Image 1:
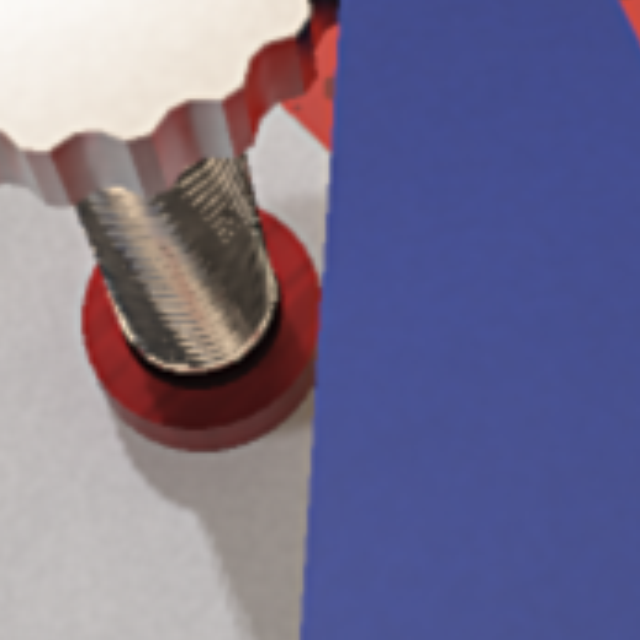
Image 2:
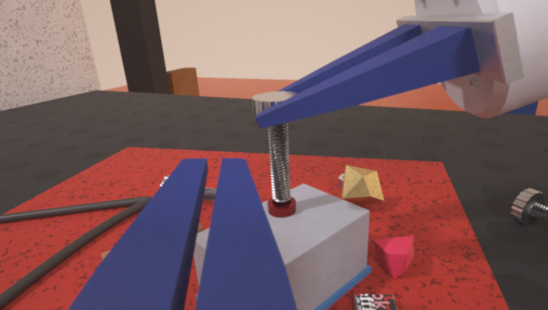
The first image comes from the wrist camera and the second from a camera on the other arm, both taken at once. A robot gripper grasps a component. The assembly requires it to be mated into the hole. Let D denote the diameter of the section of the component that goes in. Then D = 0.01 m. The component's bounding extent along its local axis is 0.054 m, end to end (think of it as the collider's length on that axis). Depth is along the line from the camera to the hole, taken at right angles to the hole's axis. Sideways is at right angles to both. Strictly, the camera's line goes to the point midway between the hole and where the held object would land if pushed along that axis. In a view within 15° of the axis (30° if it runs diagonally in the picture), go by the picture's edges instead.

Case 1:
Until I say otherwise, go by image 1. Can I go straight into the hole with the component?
Yes. It's lined up and straight, so push it straight in.
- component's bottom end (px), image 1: (197, 297)
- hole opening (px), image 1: (202, 310)
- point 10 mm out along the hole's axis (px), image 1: (185, 257)
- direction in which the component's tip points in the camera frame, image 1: [-0.02, 0.52, 0.86]
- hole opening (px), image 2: (281, 201)
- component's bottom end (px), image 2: (281, 197)
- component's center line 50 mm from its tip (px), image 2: (276, 105)
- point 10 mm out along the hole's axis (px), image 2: (280, 185)
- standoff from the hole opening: 2.4 mm
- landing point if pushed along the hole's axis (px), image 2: (281, 201)
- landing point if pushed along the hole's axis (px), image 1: (201, 310)
